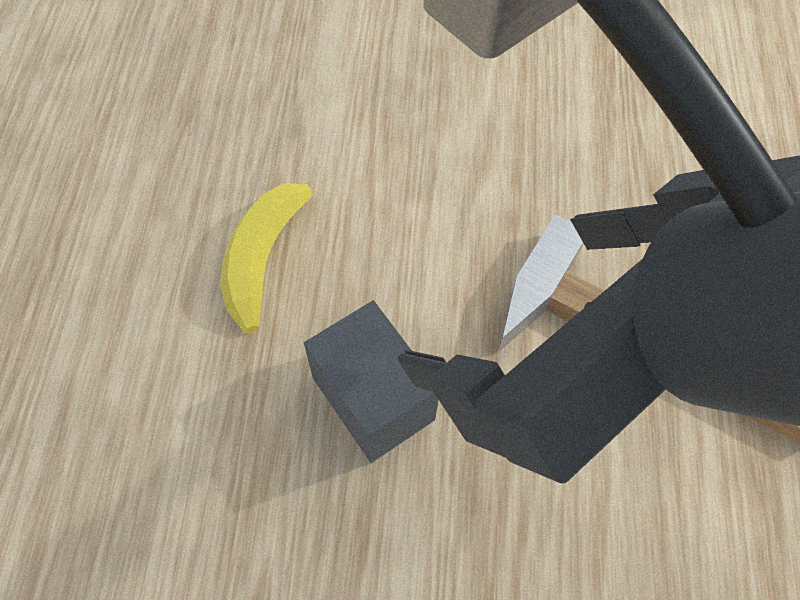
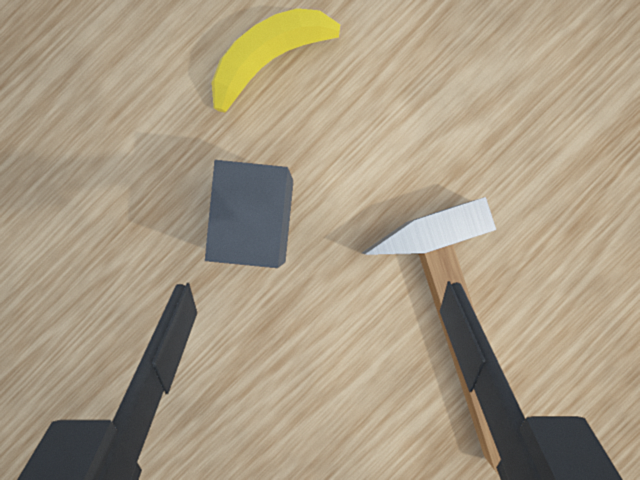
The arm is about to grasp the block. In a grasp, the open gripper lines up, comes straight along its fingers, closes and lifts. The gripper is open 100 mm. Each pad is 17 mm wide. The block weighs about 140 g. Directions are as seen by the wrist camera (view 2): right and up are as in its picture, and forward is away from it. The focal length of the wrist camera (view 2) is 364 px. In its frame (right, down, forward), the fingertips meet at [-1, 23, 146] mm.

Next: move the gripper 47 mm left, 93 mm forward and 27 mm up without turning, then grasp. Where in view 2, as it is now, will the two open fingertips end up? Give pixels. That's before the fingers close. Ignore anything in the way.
[171, 234] and [323, 234]

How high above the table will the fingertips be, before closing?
42 mm

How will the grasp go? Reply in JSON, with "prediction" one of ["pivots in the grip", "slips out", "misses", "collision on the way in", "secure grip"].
{"prediction": "secure grip"}
